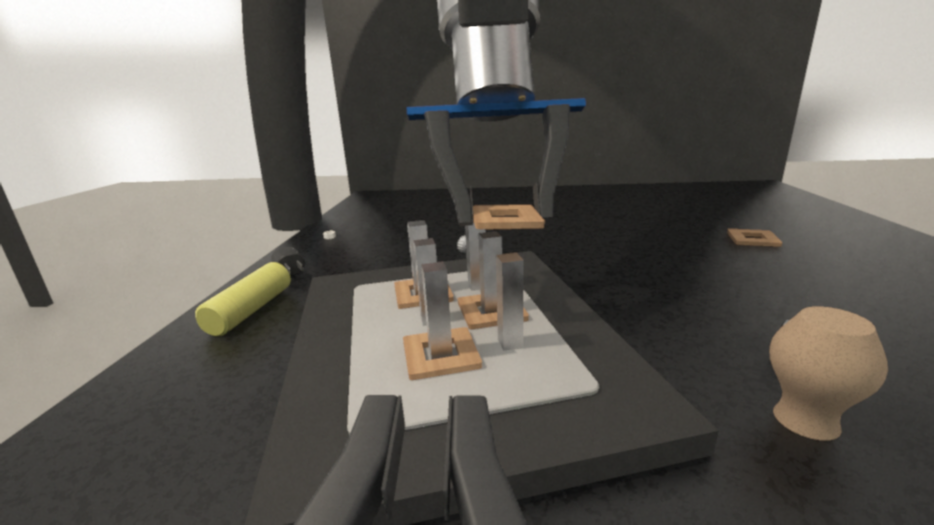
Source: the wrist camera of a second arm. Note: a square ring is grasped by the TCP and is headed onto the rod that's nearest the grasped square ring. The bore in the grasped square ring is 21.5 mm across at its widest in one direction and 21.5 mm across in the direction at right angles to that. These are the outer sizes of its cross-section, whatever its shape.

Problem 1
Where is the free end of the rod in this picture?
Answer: x=489, y=234

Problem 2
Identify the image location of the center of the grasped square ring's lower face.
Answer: x=505, y=219

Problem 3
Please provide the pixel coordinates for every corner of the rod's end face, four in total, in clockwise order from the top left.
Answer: x=478, y=233, x=496, y=231, x=501, y=236, x=482, y=238

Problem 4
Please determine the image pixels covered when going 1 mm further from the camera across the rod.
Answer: 0.4

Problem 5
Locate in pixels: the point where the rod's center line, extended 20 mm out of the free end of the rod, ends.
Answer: x=488, y=207

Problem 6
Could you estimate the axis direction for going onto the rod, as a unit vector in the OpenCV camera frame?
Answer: [0.04, 0.93, 0.37]

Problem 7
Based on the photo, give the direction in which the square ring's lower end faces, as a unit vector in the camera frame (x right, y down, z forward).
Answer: [0.00, 0.93, 0.36]

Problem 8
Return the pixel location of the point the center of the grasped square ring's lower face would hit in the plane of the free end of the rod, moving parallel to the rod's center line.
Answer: x=505, y=235

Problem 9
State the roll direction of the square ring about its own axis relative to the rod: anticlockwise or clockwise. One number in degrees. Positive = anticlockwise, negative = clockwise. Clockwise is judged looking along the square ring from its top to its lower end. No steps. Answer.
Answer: -8.5

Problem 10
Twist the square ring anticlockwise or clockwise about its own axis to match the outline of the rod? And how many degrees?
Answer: anticlockwise, 8.5°

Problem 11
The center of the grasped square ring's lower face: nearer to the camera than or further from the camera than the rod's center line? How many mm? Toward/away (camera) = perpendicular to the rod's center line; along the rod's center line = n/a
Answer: Unclear from this view: probably between 6.0 mm nearer and 3.0 mm further. I'd look again from closer, or from another side.

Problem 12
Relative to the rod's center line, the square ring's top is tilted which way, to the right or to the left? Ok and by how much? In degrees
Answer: right, 2.6°

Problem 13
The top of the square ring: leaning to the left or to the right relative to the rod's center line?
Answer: right
